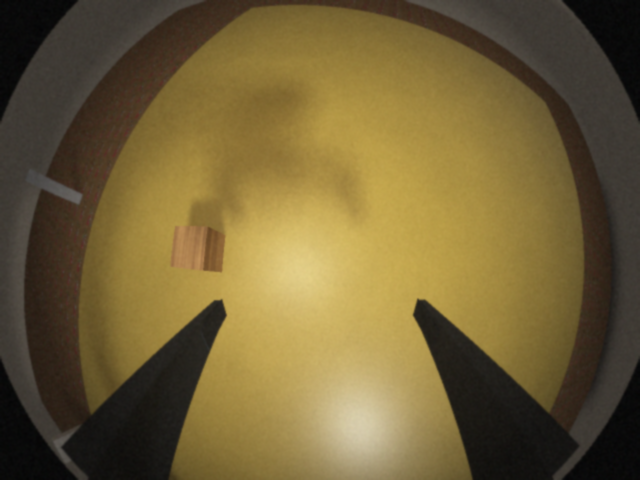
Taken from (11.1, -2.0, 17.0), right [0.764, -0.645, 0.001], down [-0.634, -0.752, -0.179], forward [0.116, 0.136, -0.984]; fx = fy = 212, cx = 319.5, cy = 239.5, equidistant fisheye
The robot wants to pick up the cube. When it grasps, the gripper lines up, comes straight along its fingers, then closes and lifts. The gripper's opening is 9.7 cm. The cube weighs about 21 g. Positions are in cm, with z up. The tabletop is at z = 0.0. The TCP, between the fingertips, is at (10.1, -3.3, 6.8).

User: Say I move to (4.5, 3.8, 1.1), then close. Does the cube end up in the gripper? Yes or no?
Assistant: No
